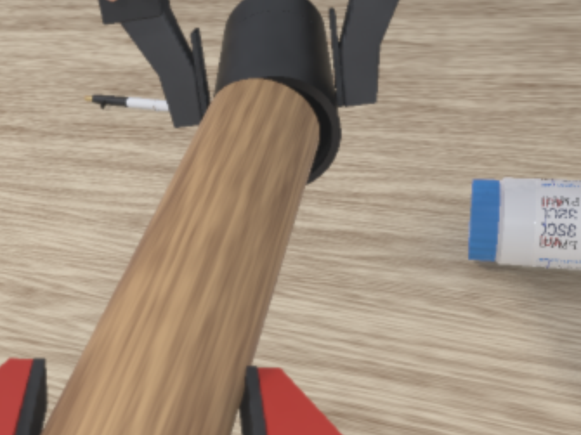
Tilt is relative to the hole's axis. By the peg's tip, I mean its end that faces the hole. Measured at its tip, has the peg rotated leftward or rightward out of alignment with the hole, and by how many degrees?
Rightward, 12°

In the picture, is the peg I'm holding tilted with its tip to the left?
No

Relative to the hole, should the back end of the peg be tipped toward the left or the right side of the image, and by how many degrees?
Toward the right side, 12 degrees

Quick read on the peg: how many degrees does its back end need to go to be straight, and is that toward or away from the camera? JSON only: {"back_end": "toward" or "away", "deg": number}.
{"back_end": "toward", "deg": 7}

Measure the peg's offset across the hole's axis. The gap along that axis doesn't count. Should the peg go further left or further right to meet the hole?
right

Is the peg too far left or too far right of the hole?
left

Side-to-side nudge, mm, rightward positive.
2.9 mm

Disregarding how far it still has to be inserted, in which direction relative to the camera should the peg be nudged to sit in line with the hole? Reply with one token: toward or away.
away

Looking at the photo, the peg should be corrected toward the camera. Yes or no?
No
